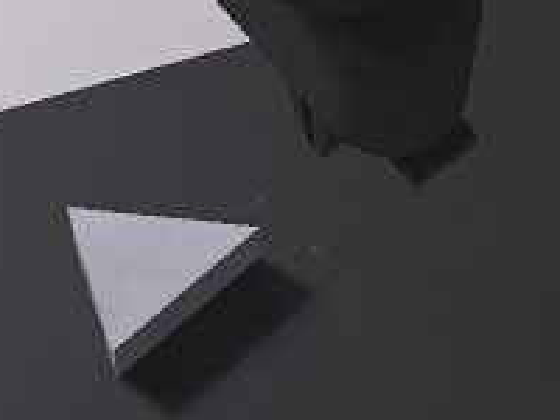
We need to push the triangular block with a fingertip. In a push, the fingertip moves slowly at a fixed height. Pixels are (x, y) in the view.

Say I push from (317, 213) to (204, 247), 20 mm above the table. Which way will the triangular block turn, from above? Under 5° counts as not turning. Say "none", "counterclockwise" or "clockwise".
none

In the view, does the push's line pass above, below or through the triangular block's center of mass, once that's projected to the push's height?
Through it

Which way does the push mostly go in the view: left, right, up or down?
left
